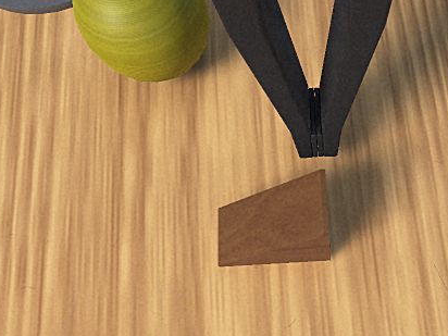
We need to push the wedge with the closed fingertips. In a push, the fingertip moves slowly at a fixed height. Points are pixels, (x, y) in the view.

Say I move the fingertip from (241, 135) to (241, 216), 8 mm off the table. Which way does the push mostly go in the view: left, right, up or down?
down

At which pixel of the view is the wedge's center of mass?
(286, 225)

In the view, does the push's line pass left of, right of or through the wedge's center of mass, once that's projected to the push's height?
Left of it

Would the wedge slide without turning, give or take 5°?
No.
